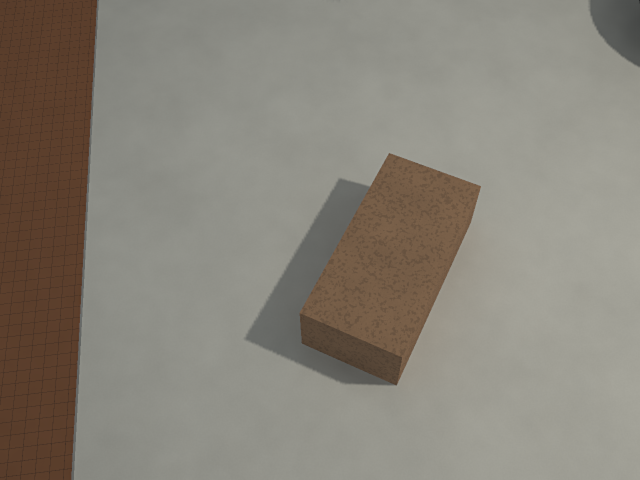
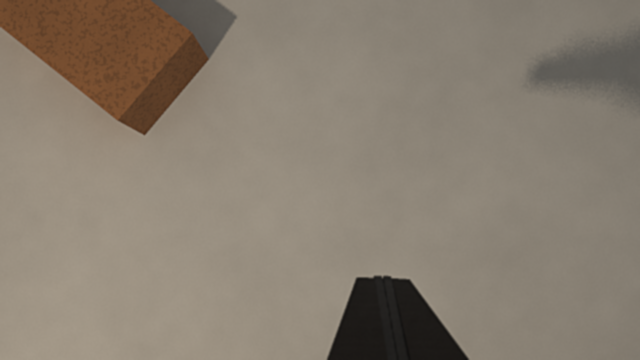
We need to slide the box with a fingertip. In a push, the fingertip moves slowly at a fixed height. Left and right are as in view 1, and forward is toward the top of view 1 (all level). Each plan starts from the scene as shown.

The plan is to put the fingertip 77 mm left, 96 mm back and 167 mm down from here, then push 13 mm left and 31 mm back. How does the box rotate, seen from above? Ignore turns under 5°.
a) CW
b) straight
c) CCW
b

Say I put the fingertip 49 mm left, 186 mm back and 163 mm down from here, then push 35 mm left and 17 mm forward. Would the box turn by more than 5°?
Yes

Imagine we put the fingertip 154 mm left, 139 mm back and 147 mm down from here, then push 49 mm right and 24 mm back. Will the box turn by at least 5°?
Yes

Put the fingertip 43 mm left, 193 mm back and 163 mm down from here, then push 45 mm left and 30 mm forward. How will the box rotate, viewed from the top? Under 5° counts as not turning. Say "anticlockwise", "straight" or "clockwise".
anticlockwise

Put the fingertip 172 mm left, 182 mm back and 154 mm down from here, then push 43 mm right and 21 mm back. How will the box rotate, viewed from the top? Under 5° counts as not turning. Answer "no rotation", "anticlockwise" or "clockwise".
anticlockwise

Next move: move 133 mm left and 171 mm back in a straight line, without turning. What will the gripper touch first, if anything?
Nothing
